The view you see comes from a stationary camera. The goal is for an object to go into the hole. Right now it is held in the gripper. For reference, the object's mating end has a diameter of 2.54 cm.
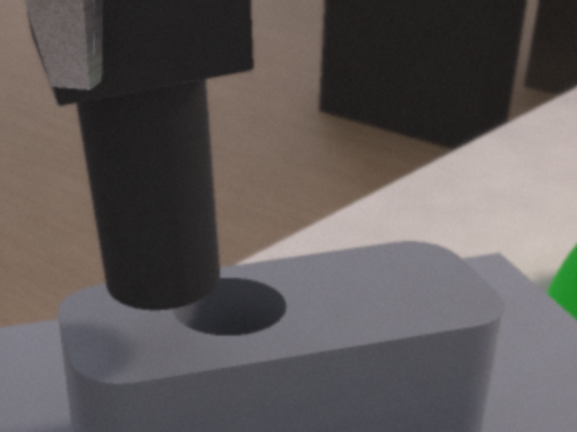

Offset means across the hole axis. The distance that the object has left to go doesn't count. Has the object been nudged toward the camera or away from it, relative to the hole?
Toward it

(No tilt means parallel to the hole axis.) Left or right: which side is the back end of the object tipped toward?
Left

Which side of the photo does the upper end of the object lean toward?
The left.

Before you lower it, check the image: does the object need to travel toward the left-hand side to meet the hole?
No

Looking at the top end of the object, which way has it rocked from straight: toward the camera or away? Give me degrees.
Toward the camera, 5°
